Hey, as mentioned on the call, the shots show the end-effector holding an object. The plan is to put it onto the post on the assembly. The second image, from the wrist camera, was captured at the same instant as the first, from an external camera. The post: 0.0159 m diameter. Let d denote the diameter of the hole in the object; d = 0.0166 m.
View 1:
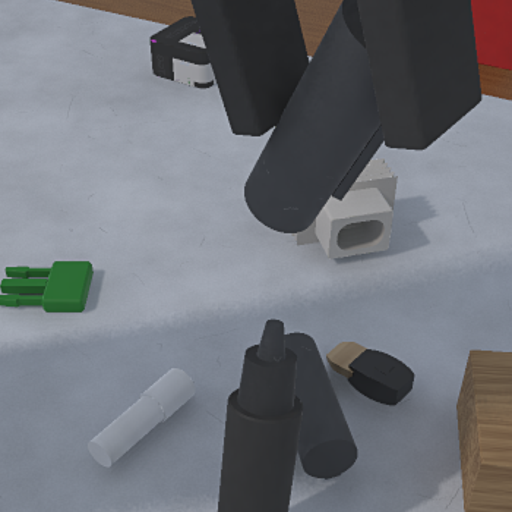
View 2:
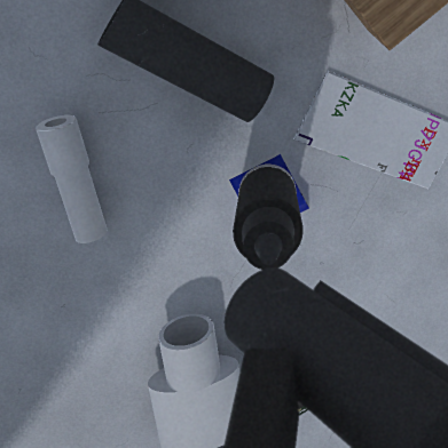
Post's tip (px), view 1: [275, 323]
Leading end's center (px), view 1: [280, 200]
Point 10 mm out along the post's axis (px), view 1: [279, 287]
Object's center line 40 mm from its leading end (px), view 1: [353, 81]
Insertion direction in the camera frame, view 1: [-0.09, 0.85, 0.52]
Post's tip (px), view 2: [268, 256]
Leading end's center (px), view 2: [260, 306]
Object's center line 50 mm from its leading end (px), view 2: [424, 434]
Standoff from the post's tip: 32.2 mm
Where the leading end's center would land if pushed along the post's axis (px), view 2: [261, 260]
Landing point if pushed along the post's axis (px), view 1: [266, 321]

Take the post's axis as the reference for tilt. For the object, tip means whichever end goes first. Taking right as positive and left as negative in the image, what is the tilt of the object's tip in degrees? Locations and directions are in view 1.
-18°

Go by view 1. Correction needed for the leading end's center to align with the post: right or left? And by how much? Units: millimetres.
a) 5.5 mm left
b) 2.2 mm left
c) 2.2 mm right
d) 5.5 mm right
c

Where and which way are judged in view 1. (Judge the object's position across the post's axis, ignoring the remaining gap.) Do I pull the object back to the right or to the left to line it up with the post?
right

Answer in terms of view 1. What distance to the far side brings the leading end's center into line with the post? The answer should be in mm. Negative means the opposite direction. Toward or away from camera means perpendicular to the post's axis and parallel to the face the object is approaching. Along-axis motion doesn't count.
-0.5

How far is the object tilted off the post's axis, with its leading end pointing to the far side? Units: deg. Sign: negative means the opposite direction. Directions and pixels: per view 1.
33

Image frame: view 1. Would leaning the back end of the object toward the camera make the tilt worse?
Yes

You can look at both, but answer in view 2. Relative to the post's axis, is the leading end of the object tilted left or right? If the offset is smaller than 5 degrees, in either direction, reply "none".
Left

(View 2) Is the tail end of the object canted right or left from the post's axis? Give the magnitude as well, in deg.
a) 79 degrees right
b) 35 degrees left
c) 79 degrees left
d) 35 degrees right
d

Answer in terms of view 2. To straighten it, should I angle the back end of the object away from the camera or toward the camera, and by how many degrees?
Toward the camera, 12 degrees

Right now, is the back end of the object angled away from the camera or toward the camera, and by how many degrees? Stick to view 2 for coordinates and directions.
Away from the camera, 12 degrees

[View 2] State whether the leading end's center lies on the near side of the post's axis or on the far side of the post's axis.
Far side

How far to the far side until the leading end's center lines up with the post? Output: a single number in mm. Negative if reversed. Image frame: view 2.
-1.1
